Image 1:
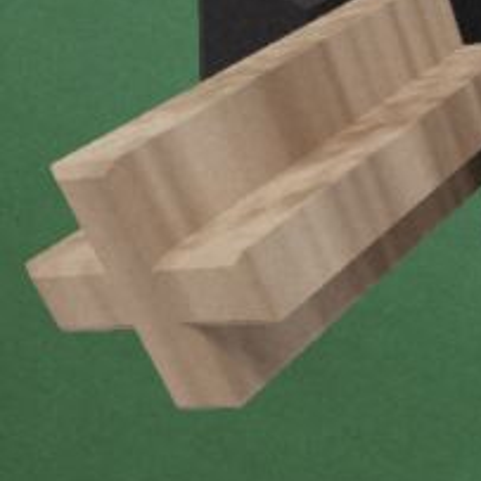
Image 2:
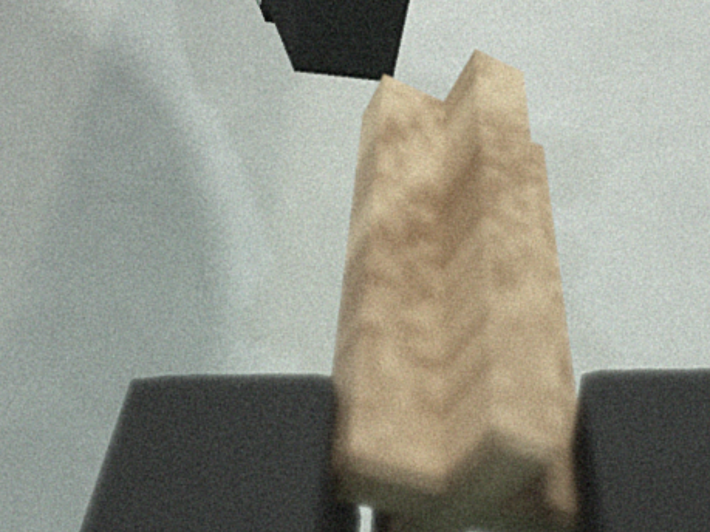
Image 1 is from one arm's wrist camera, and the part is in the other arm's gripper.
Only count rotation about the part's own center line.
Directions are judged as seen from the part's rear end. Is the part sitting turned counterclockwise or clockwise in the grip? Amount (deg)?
29° clockwise
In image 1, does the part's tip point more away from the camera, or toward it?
toward
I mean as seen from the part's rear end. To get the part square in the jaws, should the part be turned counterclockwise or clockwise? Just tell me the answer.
counterclockwise
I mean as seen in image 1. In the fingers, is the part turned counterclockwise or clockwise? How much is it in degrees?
29° counterclockwise
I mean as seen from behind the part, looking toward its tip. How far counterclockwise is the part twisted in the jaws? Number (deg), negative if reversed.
-29
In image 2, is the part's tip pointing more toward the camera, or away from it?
away
